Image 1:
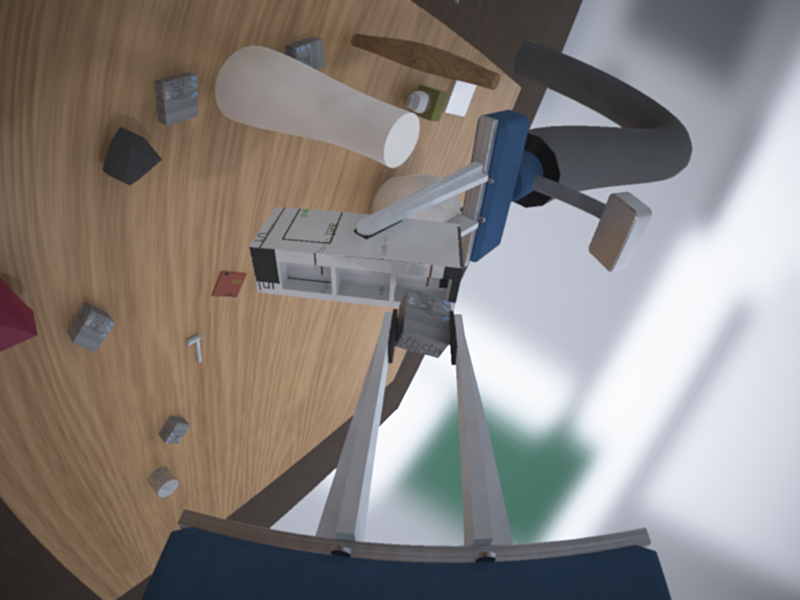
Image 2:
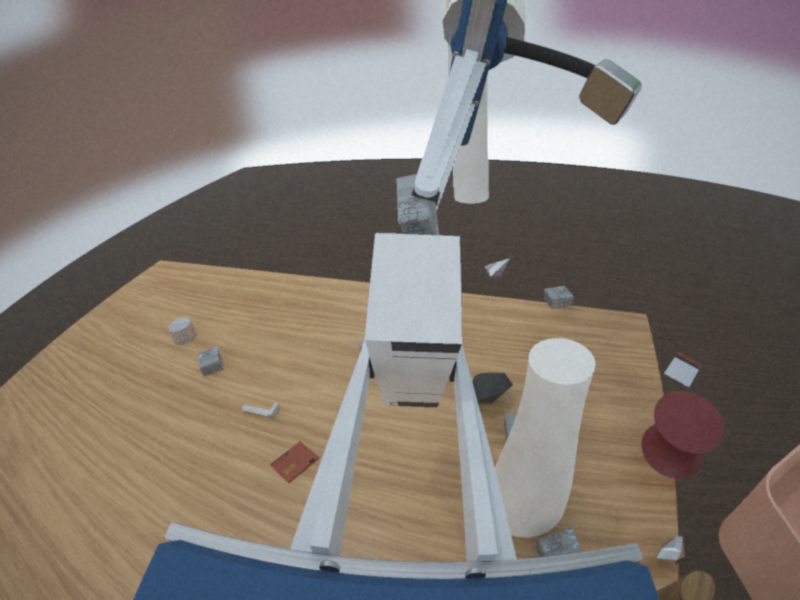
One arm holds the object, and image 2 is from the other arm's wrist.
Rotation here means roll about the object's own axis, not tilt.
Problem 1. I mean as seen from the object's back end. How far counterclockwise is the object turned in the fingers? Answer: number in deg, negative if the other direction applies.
-21

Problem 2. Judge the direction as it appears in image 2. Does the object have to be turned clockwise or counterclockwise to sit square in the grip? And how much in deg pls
Clockwise, 21 degrees

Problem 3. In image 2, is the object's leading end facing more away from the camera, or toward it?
Toward

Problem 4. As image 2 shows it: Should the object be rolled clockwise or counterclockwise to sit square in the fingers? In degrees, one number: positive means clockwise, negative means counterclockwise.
21
